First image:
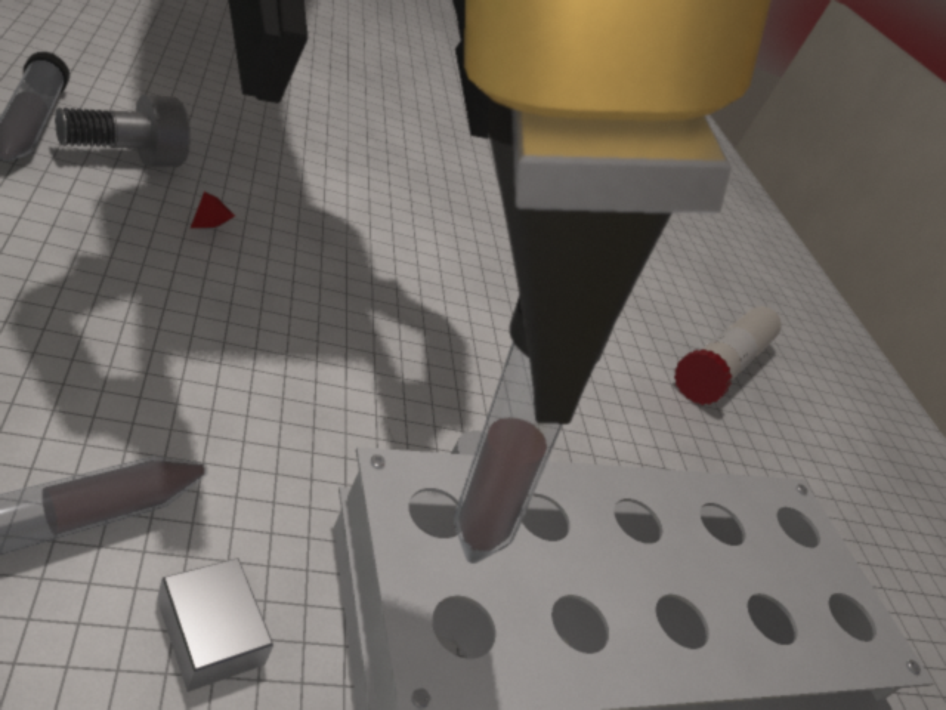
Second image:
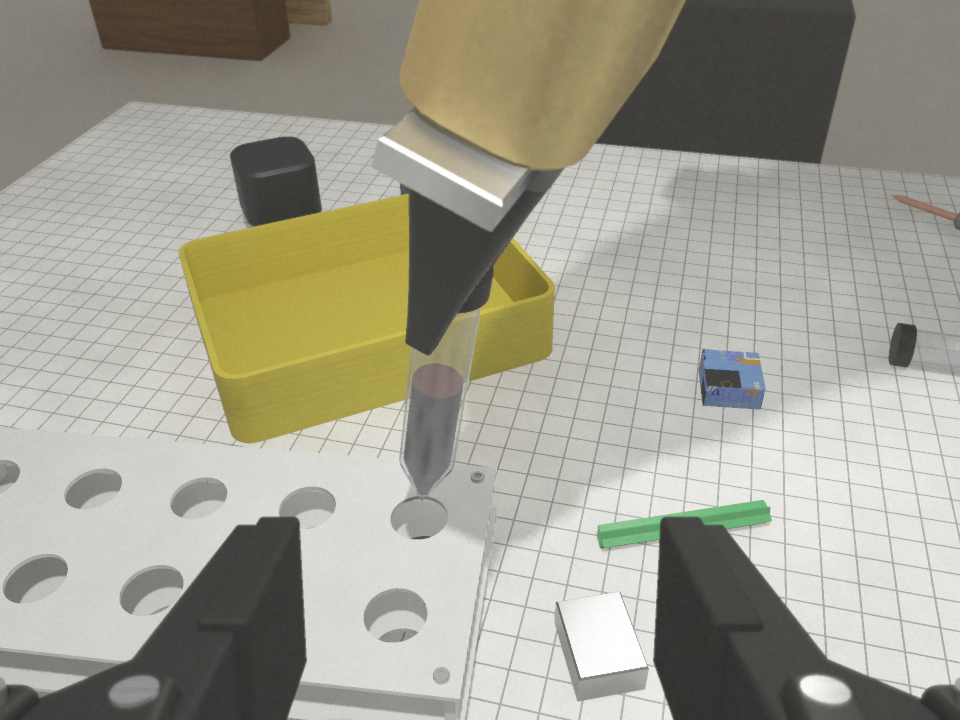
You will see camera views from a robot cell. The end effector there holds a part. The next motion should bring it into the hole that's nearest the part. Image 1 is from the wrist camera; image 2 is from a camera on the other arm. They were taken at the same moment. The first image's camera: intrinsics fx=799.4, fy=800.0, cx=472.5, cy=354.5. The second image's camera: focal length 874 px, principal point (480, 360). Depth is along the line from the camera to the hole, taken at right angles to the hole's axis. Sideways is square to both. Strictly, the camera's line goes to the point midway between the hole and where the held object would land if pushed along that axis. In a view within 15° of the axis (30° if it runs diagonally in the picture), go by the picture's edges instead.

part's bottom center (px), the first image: (472, 557)
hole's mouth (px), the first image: (464, 626)
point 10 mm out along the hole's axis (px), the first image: (478, 605)
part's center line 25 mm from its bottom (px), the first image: (496, 493)
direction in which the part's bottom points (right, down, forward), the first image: [-0.22, 0.74, 0.64]
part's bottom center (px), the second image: (422, 492)
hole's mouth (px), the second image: (419, 517)
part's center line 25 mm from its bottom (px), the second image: (430, 431)
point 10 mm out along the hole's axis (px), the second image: (417, 494)
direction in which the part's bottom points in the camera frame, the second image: [-0.13, 0.75, 0.65]
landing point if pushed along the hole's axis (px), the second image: (426, 537)
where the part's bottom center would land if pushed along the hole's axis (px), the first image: (445, 599)
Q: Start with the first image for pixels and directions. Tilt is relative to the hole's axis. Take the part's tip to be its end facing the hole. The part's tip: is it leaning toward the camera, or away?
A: away
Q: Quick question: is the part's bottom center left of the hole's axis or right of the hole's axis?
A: left
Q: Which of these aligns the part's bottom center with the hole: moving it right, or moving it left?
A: right
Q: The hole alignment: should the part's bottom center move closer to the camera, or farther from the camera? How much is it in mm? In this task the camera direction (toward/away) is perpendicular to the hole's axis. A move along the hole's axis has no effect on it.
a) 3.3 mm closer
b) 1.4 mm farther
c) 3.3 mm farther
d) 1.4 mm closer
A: a
